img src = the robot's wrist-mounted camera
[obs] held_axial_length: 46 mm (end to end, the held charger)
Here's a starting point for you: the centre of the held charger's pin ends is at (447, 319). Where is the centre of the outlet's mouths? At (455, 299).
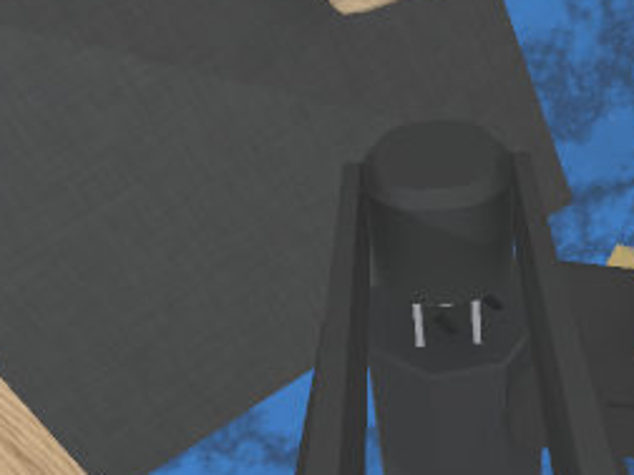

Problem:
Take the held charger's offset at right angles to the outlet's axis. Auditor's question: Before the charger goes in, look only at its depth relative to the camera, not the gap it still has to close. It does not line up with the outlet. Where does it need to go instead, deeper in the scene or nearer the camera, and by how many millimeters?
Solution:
Deeper in the scene, 7.5 mm
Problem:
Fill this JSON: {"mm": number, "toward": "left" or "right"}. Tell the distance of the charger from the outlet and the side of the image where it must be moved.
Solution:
{"mm": 2.2, "toward": "right"}
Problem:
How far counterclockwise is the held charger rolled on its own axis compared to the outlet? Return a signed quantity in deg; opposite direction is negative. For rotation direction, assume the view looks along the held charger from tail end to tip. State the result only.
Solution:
-31
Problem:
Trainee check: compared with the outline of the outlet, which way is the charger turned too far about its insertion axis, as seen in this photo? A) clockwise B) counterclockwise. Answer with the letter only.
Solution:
A
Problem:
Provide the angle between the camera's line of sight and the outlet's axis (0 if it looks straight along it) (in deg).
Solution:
47°
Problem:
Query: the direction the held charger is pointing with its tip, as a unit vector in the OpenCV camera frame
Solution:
[0.09, 0.86, 0.50]
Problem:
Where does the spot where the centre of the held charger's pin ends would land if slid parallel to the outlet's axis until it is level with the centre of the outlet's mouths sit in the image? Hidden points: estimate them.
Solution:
(447, 322)
